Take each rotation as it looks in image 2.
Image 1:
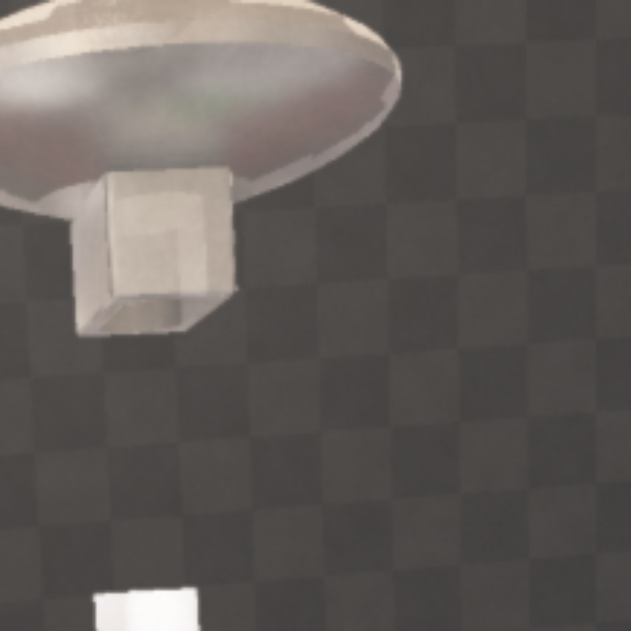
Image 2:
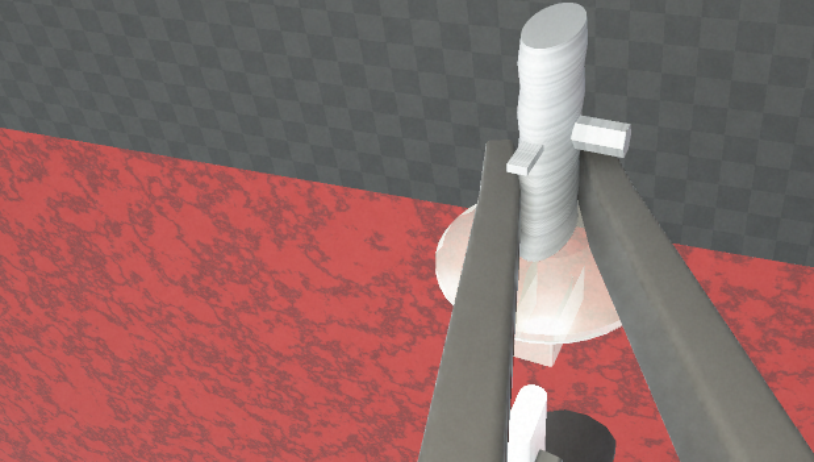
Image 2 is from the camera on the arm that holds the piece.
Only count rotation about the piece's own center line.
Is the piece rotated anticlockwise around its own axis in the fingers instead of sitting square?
No
